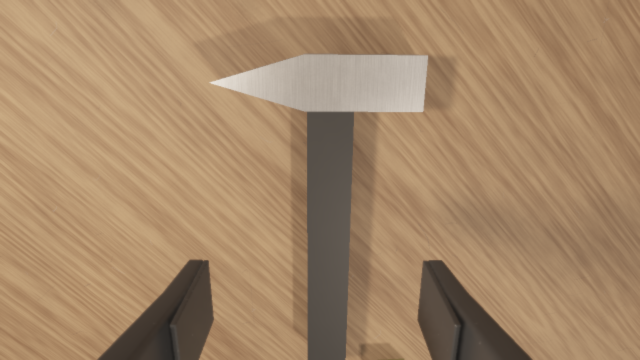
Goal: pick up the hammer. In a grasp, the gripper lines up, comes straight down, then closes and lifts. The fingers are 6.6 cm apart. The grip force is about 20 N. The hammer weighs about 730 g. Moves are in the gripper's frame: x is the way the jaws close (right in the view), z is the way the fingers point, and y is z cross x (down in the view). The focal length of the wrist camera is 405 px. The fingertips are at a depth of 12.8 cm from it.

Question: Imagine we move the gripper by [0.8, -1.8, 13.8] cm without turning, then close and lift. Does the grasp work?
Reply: Yes

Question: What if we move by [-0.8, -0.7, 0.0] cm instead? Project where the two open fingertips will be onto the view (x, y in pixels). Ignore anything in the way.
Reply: [185, 269] and [397, 270]

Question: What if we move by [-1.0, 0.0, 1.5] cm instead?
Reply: [194, 266] and [382, 266]
